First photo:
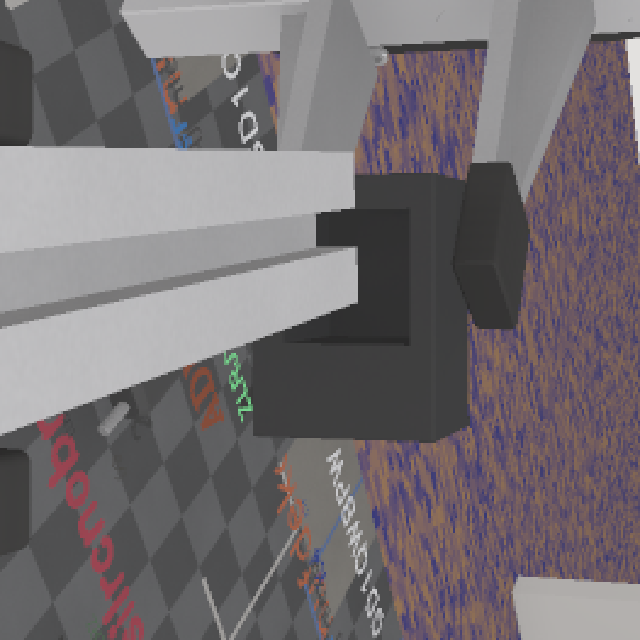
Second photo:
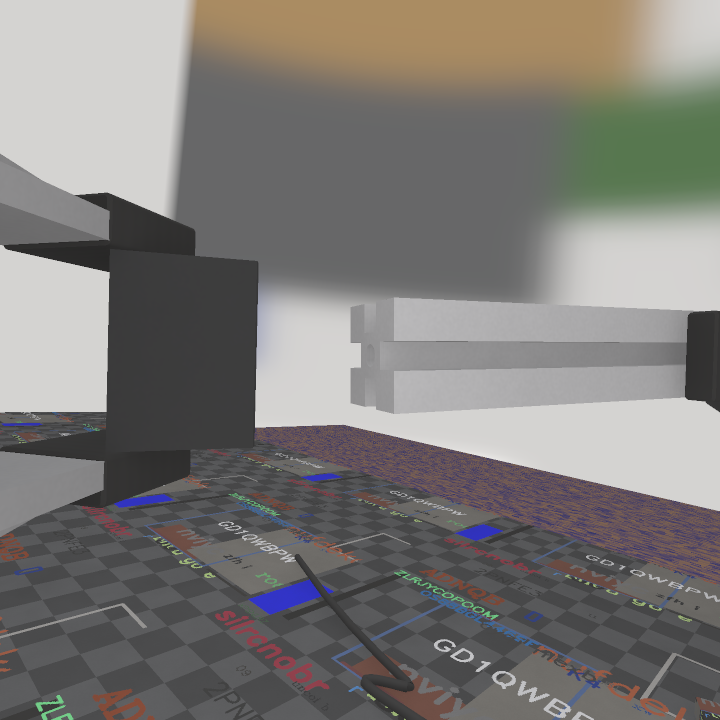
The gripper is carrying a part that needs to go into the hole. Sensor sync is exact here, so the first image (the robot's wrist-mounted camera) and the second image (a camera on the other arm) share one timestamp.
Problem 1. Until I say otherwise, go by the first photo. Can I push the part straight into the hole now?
No. Swing the part's tail end 5° up in the image, pivoting on its tip. Move the part 6.7 mm down in the image and 0.8 mm toward the camera. Then guide it straight in.
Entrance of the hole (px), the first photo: x=345, y=277
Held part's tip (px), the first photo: x=285, y=228
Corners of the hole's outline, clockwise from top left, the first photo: x=282, y=210, x=409, y=208, x=410, y=345, x=283, y=343
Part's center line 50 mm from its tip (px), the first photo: x=99, y=256
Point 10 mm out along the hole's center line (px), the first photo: x=322, y=277
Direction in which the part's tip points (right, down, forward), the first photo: [0.25, -0.11, 0.96]
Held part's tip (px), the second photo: x=370, y=355
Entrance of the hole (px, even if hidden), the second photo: x=247, y=349
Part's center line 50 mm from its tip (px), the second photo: x=569, y=354
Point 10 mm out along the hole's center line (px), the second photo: x=299, y=350
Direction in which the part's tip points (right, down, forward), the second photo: [-0.92, 0.01, -0.39]
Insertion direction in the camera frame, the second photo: [-0.95, -0.02, -0.31]
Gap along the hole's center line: 22.3 mm
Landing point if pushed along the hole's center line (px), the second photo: x=250, y=352
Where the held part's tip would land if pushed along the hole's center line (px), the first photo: x=341, y=232

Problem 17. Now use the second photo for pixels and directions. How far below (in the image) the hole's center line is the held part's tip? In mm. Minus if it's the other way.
0.5

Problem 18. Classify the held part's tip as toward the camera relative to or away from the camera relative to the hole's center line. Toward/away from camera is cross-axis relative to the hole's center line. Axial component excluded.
Toward

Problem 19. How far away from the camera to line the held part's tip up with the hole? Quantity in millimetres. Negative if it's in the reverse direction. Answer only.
6.8
